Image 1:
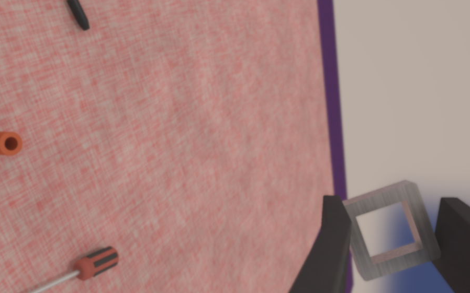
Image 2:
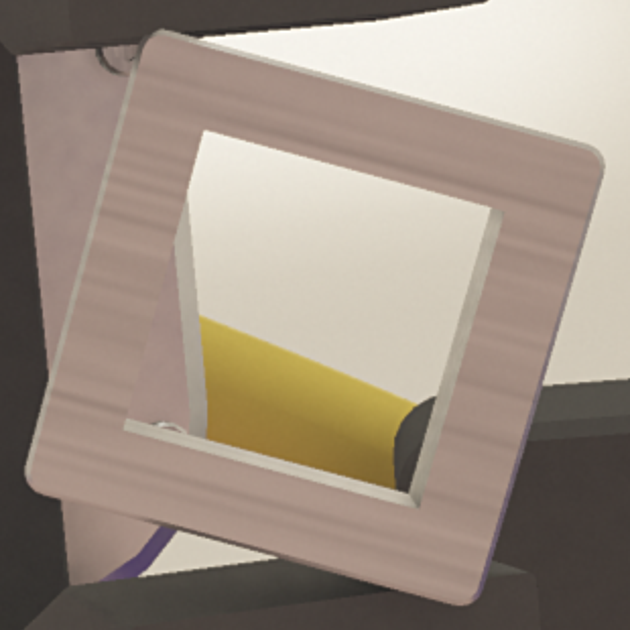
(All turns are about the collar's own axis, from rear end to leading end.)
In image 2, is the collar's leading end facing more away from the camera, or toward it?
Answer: toward
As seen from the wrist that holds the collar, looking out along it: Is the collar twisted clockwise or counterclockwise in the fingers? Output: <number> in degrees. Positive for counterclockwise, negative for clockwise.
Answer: 21
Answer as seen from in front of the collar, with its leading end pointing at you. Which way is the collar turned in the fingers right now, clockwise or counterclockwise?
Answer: clockwise
